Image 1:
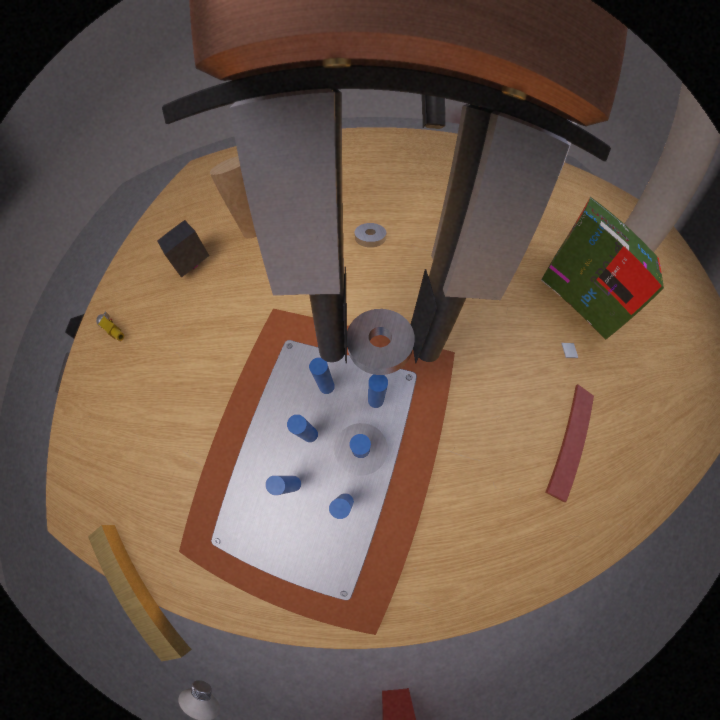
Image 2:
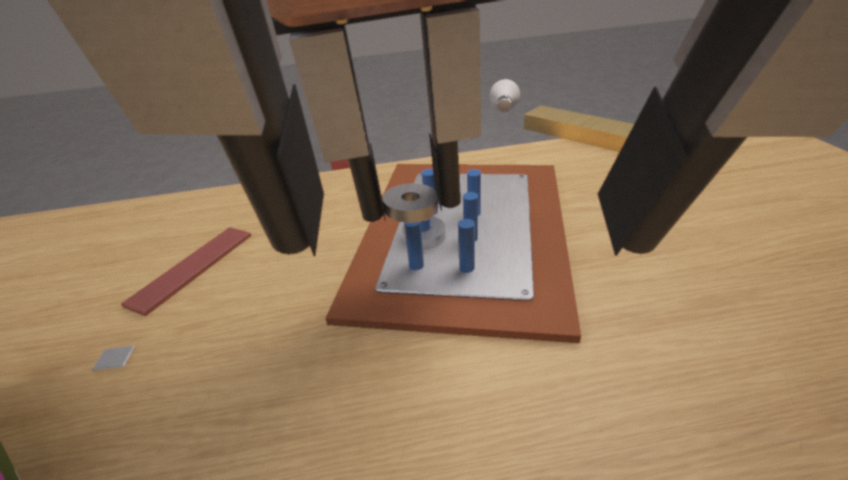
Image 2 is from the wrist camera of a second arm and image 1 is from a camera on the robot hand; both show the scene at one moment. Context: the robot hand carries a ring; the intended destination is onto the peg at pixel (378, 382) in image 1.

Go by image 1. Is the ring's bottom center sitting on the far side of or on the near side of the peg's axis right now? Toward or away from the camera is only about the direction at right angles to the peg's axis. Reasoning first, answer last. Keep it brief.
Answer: Image 1: bottom at (380, 344), peg at (378, 382)
Image 2: bottom at (411, 208), peg at (412, 221)
Let g be the gap along the axis, d the offset away from image 1's camera, and s the offset to the right in image 1
s ≈ -1.3 mm
In image 1 it looks 18.7 mm out along the axis: 0.34 g + 0.94 d + 0.01 s = 18.7
In image 2 it looks 8.0 mm out along the axis: 0.84 g - 0.54 d + 0.05 s = 8.0
Solving: g = 18.2 mm, d = 13.3 mm
Answer: Far side
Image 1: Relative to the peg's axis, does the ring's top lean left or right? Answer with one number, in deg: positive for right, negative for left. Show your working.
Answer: Bottom at (380, 344)
10 mm back along its center line: (380, 334)
If it were straight, that would be at (381, 334)
The difference has a component of 1.0 px left
At about 2.13 px/mm, that's 1.0 / 2.13 = 0.5 mm
Its top leans asin(0.5 / 10) = 3° that way, so its bottom points right
Answer: -3
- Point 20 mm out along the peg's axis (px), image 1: (380, 368)
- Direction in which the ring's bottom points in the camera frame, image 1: [0.08, 0.43, 0.90]
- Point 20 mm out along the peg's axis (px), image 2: (409, 194)
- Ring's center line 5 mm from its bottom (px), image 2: (410, 201)
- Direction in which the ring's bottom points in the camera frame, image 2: [0.02, 0.82, 0.57]
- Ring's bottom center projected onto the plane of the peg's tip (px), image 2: (413, 233)
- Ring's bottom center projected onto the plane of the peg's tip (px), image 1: (378, 359)
